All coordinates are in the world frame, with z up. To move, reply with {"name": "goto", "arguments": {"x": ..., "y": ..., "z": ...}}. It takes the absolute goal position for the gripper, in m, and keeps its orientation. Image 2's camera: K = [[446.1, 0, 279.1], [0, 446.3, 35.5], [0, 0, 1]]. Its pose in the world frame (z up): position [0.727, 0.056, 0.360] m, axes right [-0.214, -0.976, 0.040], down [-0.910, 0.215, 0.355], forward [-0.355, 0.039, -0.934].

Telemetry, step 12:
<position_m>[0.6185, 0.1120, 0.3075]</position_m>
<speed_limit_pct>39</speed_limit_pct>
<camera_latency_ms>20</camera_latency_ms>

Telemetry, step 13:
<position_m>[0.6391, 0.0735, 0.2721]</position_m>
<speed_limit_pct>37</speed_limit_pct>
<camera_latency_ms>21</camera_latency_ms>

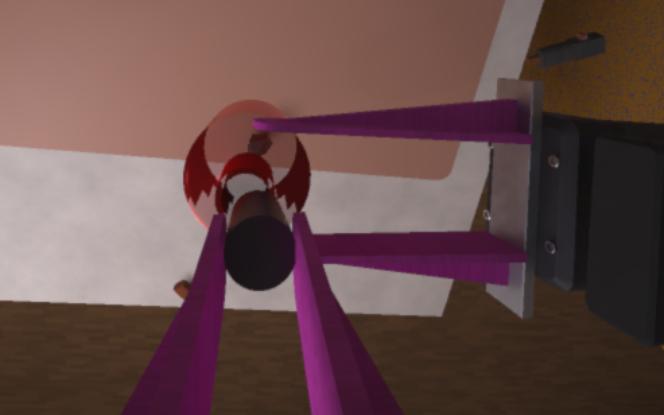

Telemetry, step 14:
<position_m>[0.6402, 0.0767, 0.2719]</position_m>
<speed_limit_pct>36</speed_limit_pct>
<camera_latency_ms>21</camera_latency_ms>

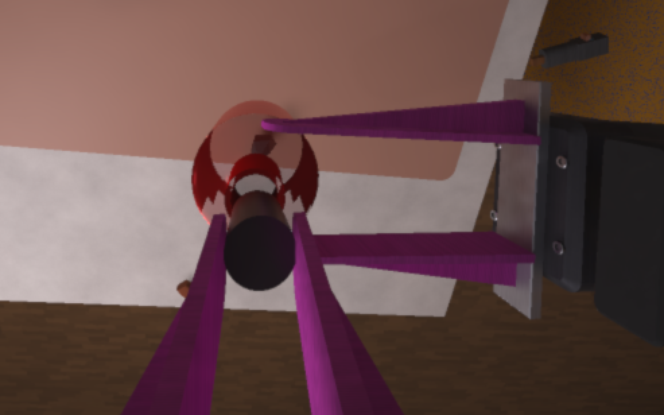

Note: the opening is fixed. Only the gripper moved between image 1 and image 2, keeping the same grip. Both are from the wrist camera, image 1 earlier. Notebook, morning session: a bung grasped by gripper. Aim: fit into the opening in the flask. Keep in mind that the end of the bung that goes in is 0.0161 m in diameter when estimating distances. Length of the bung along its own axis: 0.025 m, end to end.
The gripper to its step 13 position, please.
{"name": "goto", "arguments": {"x": 0.6391, "y": 0.0735, "z": 0.2721}}
